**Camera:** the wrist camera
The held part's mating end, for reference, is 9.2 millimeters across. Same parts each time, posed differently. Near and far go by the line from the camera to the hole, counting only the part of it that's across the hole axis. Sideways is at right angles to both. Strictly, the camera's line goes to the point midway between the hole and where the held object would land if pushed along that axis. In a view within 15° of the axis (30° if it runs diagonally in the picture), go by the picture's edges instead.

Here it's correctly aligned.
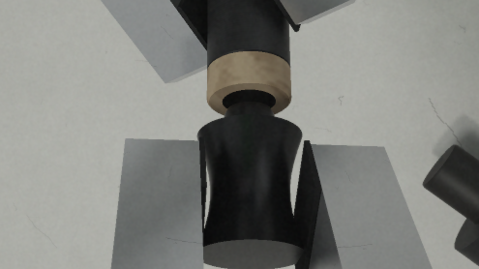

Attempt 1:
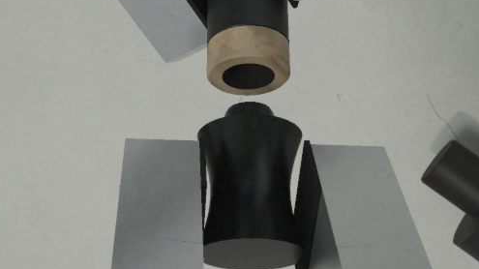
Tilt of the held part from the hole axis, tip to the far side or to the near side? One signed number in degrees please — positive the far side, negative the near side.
0

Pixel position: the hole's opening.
(248, 76)

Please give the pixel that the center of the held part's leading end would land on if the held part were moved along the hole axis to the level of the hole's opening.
(248, 77)

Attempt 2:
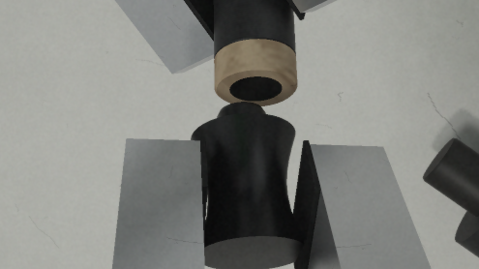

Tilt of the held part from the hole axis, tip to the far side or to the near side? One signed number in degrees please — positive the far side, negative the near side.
+1

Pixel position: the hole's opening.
(255, 89)

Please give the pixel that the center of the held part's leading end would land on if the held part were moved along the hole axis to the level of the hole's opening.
(240, 86)

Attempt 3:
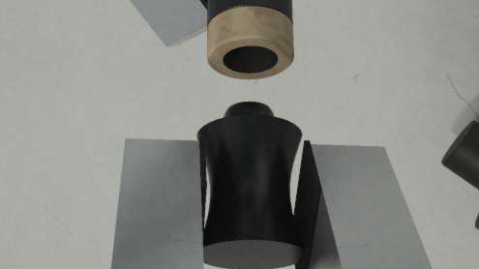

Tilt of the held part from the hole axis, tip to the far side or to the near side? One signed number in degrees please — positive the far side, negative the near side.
0

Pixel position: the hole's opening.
(250, 60)

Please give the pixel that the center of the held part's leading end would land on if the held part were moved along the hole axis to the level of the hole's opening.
(248, 77)

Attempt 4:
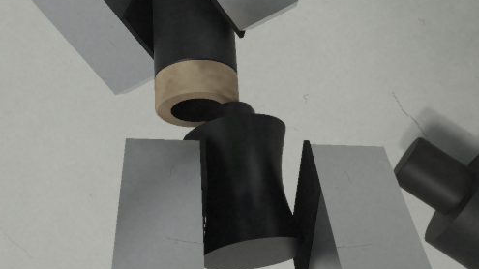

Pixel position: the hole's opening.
(197, 110)

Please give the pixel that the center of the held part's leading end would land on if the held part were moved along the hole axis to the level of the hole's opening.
(229, 109)

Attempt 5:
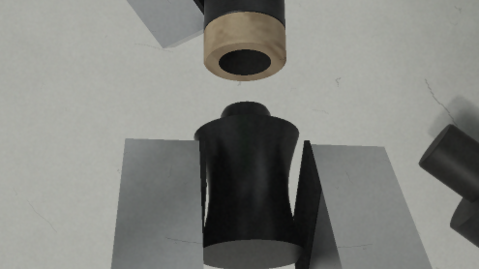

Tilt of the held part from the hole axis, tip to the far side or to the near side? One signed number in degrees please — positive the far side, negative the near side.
0

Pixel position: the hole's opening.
(244, 62)

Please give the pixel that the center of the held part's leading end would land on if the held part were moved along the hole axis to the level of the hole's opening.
(244, 62)

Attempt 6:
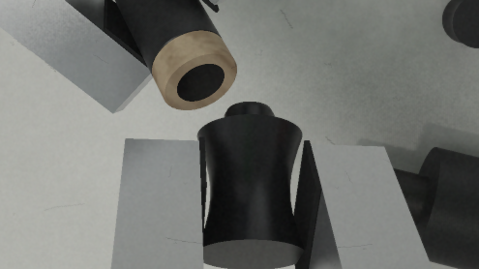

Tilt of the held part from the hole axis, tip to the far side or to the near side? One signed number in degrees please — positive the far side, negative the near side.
-7

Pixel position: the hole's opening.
(200, 83)

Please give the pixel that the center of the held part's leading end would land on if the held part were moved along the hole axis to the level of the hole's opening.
(224, 68)

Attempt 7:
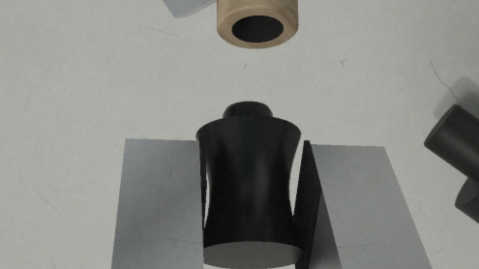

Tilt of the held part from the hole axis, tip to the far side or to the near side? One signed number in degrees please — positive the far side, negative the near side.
-1

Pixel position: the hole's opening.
(257, 29)

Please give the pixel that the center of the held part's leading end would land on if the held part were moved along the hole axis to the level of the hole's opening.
(246, 29)
